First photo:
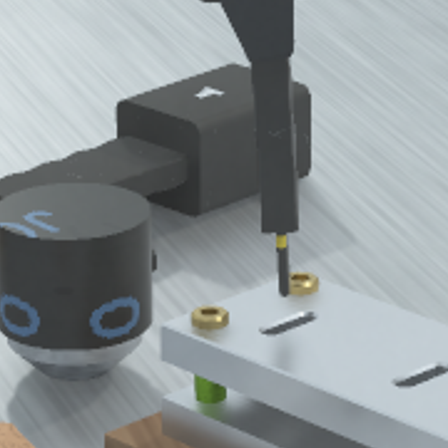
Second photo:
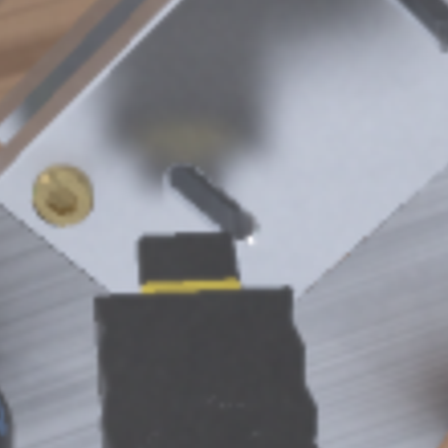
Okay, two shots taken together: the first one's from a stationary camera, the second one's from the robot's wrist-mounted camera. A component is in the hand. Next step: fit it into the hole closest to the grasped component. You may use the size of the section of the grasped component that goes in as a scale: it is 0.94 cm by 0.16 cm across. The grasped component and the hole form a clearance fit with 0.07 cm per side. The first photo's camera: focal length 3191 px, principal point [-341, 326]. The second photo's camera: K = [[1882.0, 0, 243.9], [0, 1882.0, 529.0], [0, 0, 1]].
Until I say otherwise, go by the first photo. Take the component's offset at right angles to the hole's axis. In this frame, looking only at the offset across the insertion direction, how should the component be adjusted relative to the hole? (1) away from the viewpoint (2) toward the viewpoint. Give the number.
2
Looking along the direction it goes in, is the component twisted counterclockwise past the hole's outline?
Yes.
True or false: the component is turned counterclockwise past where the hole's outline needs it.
True
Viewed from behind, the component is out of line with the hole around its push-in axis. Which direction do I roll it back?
Clockwise
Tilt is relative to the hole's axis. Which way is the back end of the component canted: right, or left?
It's canted left.
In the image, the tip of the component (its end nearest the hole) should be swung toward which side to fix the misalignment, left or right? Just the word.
left
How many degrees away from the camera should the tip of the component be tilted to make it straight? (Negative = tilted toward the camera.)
-3°
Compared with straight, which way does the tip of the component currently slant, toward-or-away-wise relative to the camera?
Away from the camera
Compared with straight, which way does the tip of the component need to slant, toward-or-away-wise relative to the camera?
Toward the camera
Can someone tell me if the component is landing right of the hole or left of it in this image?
It's landing left of it.
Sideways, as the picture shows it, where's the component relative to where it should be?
Too far left
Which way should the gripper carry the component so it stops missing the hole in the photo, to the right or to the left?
It should carry it to the right.
